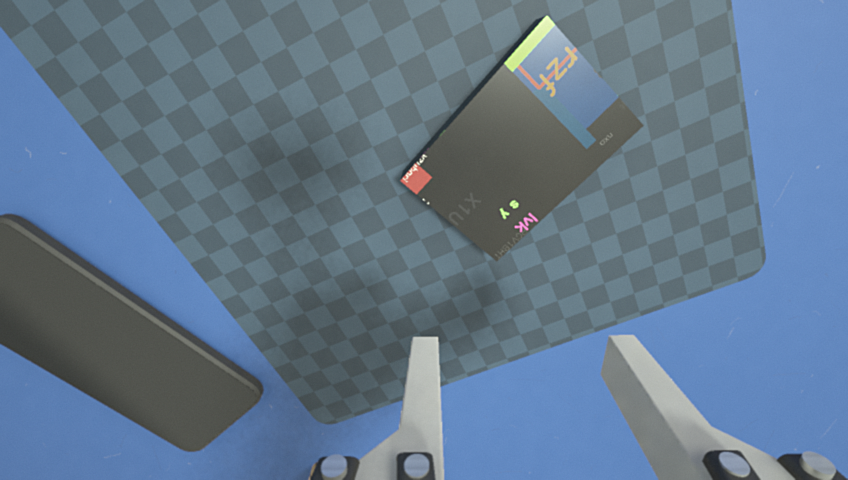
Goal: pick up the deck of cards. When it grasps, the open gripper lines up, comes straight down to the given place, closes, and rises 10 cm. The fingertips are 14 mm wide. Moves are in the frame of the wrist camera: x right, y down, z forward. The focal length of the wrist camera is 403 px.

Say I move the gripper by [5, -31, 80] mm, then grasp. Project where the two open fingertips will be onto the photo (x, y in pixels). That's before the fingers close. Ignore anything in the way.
[442, 245] and [540, 244]

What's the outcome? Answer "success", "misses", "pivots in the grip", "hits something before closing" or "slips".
slips

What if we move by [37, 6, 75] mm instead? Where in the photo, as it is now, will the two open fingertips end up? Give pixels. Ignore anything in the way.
[511, 324] and [611, 323]

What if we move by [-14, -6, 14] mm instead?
[392, 324] and [540, 322]

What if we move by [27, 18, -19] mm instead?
[556, 457] and [755, 456]

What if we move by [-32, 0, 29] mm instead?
[345, 333] and [477, 332]
